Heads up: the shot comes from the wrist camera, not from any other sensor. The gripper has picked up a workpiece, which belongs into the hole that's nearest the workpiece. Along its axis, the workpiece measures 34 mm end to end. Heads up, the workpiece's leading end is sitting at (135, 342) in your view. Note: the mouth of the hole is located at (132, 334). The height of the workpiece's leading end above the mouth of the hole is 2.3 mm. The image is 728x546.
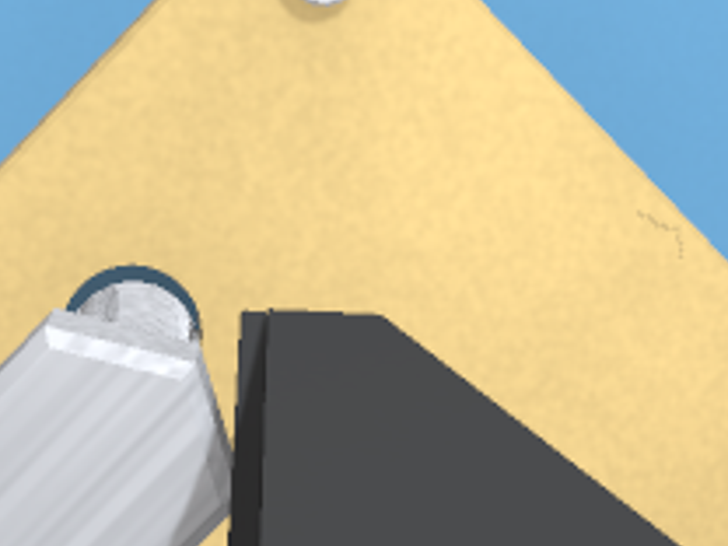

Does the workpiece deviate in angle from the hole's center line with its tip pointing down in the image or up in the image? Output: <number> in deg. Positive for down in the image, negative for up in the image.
3
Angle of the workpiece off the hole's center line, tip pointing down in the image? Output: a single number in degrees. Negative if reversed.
3
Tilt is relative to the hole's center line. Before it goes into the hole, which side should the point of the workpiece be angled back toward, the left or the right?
It should be angled back toward the left.
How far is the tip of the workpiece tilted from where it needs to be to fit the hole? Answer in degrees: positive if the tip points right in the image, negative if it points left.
+7°
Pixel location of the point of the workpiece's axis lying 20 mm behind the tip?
(111, 411)
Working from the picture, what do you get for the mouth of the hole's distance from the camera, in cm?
14.0 cm
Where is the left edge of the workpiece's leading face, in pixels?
(72, 344)
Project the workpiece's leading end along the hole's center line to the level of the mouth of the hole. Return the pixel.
(133, 334)
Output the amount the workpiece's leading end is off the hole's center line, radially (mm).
0
